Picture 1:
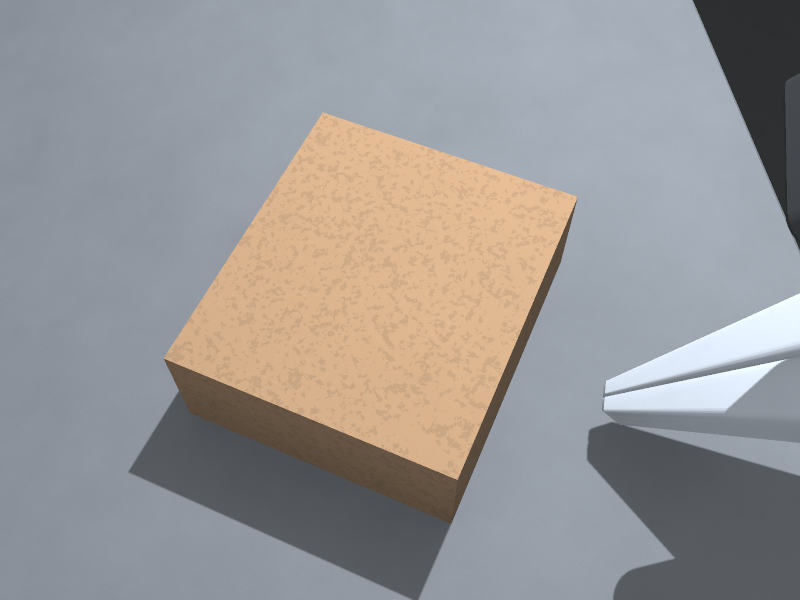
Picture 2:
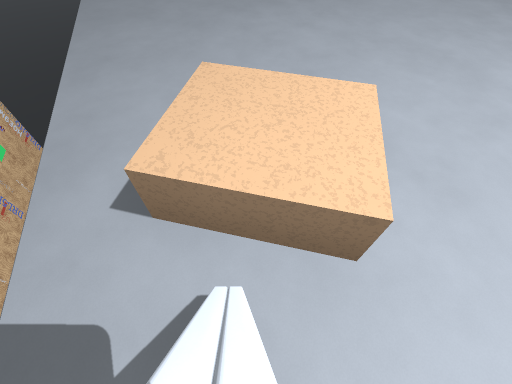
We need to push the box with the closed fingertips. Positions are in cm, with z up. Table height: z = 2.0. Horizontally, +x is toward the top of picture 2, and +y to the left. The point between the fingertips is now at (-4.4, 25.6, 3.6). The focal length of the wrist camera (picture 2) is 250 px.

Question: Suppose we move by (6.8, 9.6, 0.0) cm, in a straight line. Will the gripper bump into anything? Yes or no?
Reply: No
